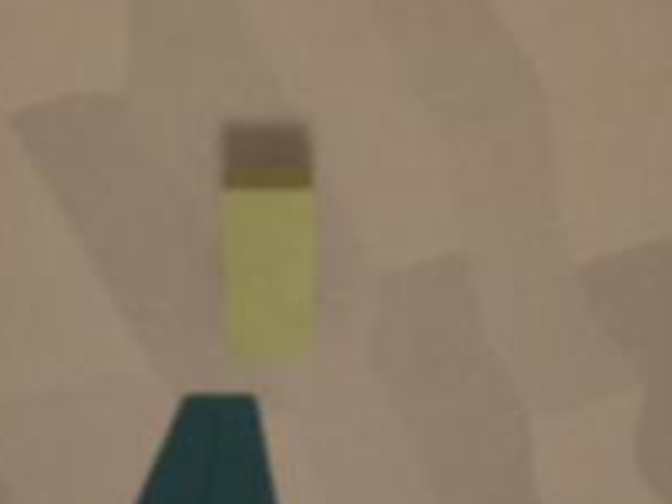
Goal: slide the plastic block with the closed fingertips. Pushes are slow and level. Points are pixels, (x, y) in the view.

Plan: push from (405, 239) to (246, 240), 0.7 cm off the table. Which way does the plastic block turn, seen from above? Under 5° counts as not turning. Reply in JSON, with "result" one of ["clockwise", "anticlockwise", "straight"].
{"result": "anticlockwise"}
